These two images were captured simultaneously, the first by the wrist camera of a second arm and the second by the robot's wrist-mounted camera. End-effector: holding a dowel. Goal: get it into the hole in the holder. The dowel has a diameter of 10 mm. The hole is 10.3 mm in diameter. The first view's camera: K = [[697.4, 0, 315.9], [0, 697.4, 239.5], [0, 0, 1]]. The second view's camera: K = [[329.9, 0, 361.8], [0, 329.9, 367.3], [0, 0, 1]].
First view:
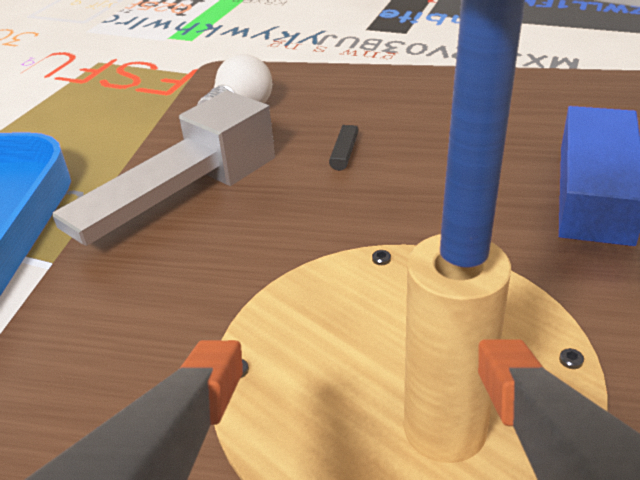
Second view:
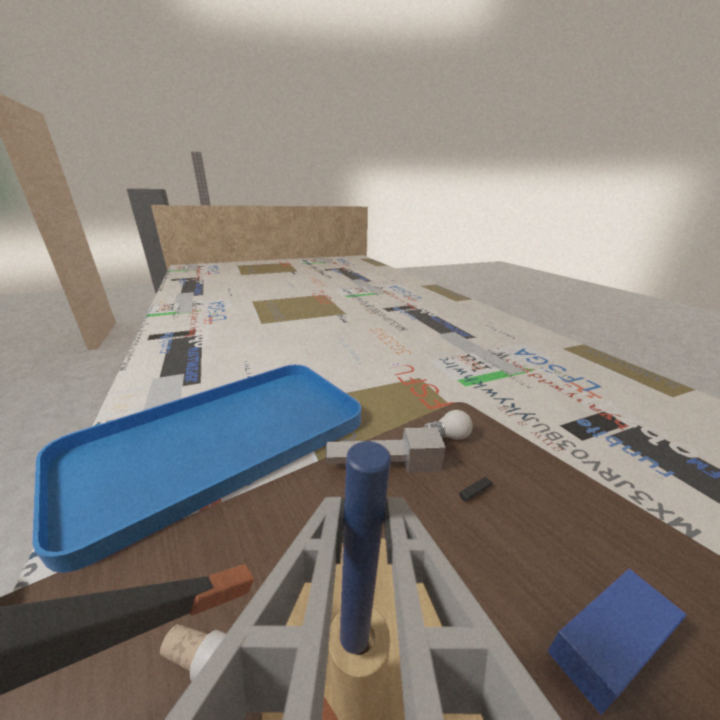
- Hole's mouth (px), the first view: [458, 263]
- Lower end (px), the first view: [463, 253]
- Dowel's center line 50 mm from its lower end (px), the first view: [491, 9]
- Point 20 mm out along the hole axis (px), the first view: [465, 184]
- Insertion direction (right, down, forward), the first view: [0.06, 0.78, 0.62]
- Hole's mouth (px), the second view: [359, 636]
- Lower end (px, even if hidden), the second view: [354, 636]
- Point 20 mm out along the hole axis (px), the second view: [360, 604]
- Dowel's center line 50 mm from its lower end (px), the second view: [361, 541]
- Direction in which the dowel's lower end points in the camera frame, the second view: [-0.05, 0.88, 0.47]
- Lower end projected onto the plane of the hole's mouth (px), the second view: [354, 643]
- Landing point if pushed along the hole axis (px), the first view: [462, 271]

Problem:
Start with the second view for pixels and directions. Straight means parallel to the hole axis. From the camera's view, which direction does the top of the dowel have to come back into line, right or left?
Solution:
Left

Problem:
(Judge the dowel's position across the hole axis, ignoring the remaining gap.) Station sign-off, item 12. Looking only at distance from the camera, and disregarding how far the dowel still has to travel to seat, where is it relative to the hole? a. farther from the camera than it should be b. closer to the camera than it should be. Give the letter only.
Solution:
b

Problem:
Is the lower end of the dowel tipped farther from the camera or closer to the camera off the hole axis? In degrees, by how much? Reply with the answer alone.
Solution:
0.0 degrees

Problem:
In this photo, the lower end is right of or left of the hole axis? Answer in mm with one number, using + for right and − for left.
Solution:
-2

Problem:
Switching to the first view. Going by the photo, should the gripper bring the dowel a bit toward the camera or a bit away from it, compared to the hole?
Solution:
A bit away from the camera, 3 mm.

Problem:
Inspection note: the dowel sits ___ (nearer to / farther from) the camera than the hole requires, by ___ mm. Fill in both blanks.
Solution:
Nearer to, 3 mm
